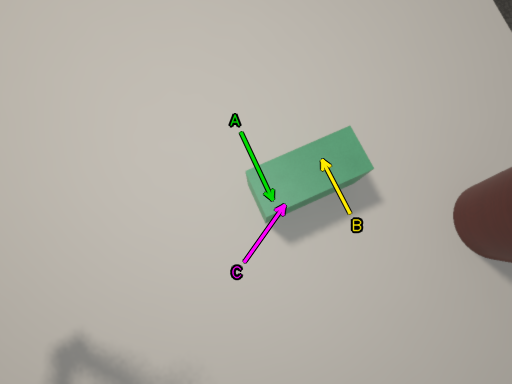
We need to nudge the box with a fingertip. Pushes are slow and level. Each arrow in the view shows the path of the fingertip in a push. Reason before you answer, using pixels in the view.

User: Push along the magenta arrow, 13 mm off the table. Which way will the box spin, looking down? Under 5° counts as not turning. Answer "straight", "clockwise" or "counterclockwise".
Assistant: Center of mass: (304, 177)
Path: (244, 261) to (284, 205)
Looking along the push, its line passes 1 mm left of the center of mass.
The fingertip meets that side 59° from head-on, so it slides along it, and the force ends up left of the center of mass.
That turns it clockwise.
Answer: clockwise
